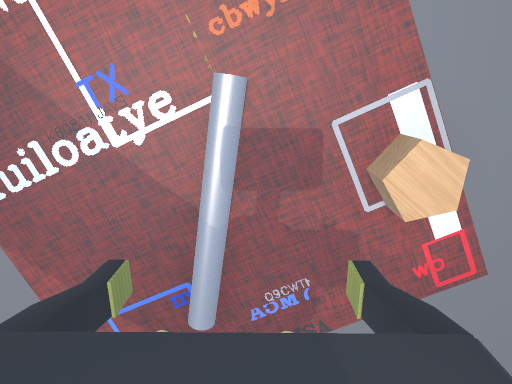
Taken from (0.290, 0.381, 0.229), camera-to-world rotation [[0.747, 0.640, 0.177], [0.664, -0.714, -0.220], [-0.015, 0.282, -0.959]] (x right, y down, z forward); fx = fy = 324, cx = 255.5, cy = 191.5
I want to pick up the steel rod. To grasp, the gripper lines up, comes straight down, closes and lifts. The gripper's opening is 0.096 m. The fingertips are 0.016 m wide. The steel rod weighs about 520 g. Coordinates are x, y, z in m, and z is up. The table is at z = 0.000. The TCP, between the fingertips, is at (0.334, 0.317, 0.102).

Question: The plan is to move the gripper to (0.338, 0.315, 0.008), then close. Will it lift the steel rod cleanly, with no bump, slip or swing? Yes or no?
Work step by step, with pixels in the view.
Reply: Open fingertips: (183, 212) and (315, 213)
Their height above the table: 0.008 m
Way in: clear.
The fingers overlap it by 0.013 m from their tips.
Width at the pads: 0.022 m
Once gripped, the pads press on it head-on.
Weight: about 520 g
Center of mass: (214, 212), 0.002 m horizontally from the middle of where it's gripped
The pads can hold that.
Answer: Yes

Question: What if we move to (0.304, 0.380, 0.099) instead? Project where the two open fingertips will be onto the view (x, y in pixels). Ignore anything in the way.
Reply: (165, 122) and (408, 122)

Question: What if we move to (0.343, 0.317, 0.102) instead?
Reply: (147, 287) and (360, 288)

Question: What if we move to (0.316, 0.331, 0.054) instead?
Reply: (151, 196) and (321, 196)

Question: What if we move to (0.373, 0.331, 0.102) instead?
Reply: (217, 306) and (428, 307)

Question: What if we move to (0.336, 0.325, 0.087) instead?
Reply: (154, 250) and (353, 251)

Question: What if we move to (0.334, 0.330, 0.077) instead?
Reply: (163, 234) and (352, 234)

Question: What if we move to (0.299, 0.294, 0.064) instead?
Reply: (80, 229) and (253, 230)

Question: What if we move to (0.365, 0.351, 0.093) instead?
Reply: (233, 258) and (440, 258)
